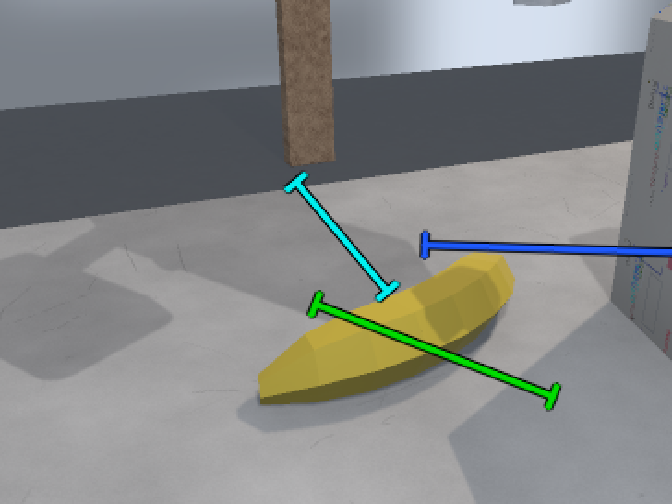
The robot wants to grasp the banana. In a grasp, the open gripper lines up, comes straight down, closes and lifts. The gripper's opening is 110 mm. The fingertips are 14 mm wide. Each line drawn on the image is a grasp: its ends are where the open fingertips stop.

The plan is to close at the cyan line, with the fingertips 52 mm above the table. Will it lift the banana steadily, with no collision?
No.
